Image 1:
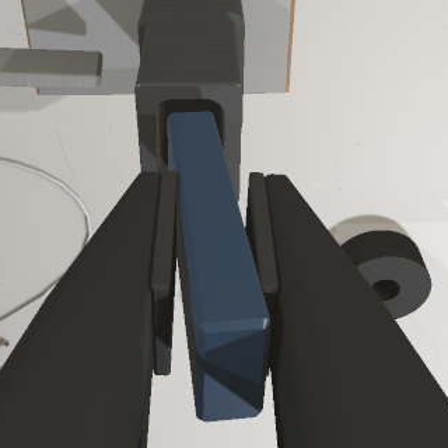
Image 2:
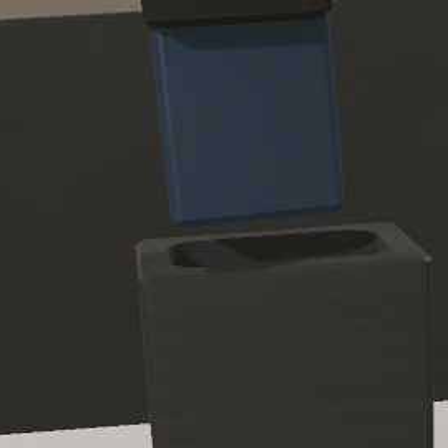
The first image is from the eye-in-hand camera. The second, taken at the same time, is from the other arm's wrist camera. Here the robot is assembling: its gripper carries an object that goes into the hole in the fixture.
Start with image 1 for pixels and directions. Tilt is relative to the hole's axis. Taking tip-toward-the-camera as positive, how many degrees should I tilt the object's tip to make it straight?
2 degrees
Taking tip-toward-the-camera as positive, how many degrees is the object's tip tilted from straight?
-2 degrees
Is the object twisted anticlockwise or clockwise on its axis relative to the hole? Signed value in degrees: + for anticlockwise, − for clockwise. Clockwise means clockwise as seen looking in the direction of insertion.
-2
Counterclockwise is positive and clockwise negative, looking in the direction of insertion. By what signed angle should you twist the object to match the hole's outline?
+2°
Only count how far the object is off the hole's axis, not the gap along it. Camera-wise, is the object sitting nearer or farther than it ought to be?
nearer
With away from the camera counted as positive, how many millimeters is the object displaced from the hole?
-1.7 mm
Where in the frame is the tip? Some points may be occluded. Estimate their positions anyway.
[190, 150]
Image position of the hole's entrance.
[189, 148]
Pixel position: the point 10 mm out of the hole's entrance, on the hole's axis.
[188, 181]
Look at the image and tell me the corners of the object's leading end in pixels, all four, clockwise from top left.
[171, 114], [209, 112], [207, 183], [172, 185]
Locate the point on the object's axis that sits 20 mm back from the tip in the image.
[203, 220]
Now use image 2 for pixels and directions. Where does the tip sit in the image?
[257, 218]
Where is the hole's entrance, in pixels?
[276, 247]
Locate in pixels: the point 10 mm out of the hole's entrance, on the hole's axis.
[271, 144]
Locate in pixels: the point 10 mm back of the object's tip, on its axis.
[246, 113]
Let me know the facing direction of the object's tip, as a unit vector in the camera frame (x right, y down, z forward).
[0.10, 0.97, 0.23]
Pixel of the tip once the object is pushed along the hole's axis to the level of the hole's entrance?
[258, 248]
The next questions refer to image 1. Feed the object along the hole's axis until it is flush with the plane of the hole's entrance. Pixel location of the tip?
[190, 140]
